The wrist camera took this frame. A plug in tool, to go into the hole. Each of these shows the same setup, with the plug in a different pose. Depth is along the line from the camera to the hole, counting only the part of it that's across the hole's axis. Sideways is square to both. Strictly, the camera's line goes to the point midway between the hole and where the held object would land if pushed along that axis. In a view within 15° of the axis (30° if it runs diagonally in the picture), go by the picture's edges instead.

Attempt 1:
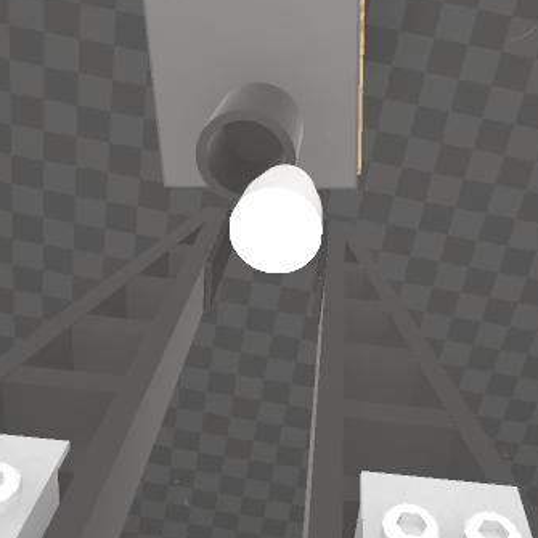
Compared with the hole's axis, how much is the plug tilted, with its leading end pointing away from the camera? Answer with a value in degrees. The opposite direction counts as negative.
3
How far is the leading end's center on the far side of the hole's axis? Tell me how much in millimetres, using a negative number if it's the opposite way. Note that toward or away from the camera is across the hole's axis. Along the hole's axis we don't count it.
3.4
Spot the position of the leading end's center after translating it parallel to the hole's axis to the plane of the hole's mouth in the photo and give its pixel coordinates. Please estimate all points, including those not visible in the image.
(287, 186)

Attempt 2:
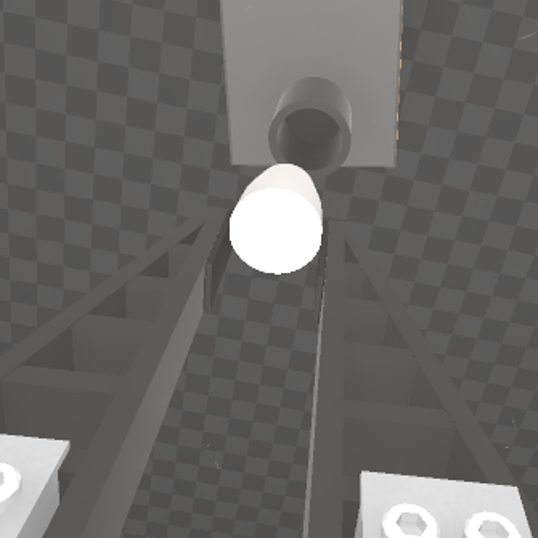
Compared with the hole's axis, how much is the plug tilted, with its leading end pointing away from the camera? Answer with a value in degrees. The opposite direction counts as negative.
2
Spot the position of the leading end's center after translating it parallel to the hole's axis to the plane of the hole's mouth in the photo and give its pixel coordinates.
(297, 138)

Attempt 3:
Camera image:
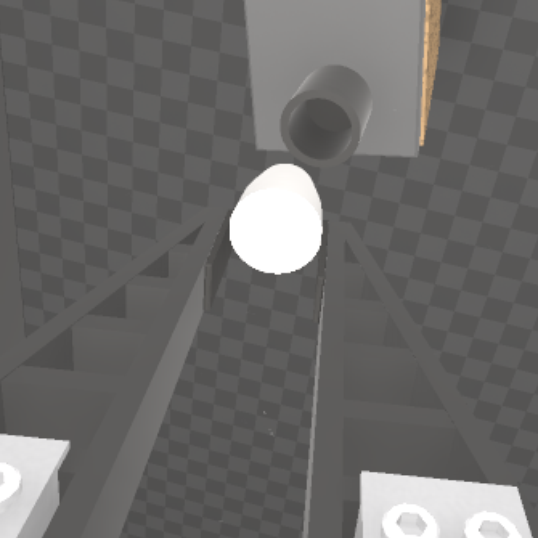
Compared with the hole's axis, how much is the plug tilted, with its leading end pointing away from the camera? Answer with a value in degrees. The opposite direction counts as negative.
9
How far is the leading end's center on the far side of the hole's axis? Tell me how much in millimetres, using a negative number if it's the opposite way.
0.2
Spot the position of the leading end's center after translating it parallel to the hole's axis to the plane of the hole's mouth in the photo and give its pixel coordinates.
(319, 130)
